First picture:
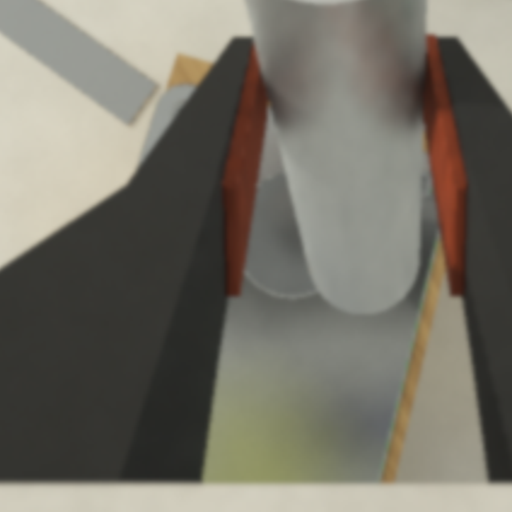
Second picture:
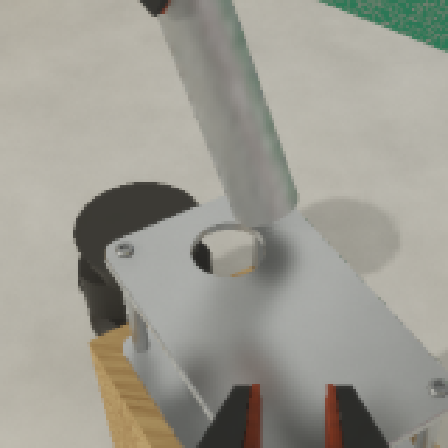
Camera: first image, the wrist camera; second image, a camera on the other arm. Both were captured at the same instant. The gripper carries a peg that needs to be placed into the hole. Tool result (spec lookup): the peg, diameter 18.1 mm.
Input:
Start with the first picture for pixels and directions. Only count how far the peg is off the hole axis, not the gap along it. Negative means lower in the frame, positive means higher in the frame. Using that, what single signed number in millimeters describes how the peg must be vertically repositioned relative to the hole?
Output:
+3 mm
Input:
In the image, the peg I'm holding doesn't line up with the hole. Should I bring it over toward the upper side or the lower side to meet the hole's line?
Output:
upper
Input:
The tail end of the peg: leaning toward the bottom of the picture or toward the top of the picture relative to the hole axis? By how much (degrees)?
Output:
Up, 20.7°
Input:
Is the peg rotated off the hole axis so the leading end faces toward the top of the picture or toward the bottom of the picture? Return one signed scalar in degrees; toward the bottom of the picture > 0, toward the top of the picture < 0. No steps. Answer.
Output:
20.7
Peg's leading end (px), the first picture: x=363, y=255
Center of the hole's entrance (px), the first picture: x=292, y=234
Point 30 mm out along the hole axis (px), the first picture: x=282, y=246
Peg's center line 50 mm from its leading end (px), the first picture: x=351, y=134
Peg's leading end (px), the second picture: x=266, y=206
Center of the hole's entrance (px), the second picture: x=228, y=249
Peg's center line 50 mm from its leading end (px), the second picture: x=203, y=34
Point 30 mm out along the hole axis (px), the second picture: x=224, y=164
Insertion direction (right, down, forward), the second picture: [-0.02, 0.70, 0.71]
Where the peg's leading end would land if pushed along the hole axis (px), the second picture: x=266, y=230
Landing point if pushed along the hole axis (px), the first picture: x=362, y=251
